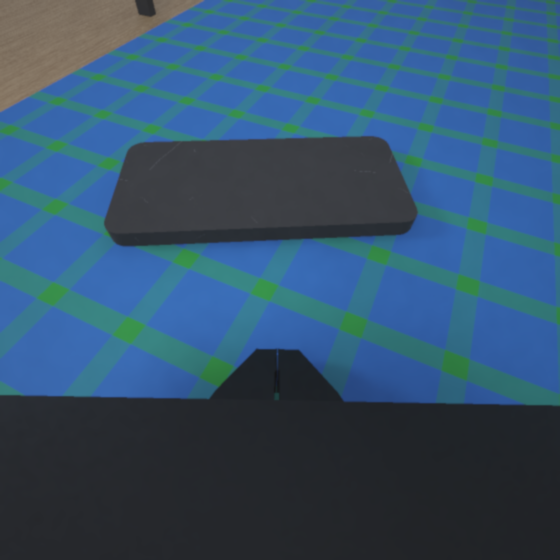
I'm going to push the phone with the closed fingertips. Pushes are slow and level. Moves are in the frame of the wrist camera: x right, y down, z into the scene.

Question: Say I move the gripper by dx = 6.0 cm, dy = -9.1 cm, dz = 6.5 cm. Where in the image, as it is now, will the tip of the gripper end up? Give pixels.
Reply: [383, 171]

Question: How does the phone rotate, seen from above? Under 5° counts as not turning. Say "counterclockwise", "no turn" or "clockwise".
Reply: counterclockwise
